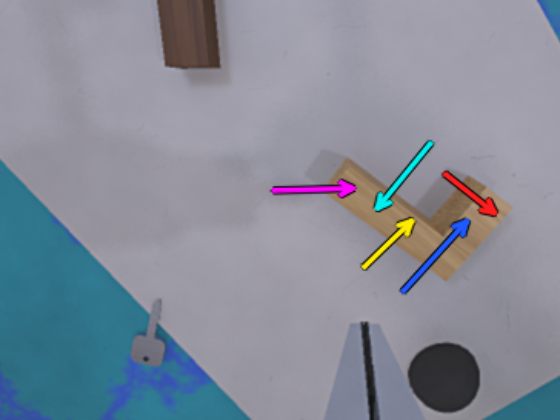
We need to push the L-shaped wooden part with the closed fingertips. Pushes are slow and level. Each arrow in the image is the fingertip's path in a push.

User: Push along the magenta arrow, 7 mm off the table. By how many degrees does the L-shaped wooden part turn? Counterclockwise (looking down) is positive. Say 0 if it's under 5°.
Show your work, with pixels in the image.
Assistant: The push goes from (273, 190) to (353, 188).
In the image, it goes mostly right.
The center of mass is at (417, 216). Projected to the push's height, it's at (414, 212).
The push's line passes above the center of mass.
Pushing right, above the center of mass, turns it clockwise.
Answer: -8
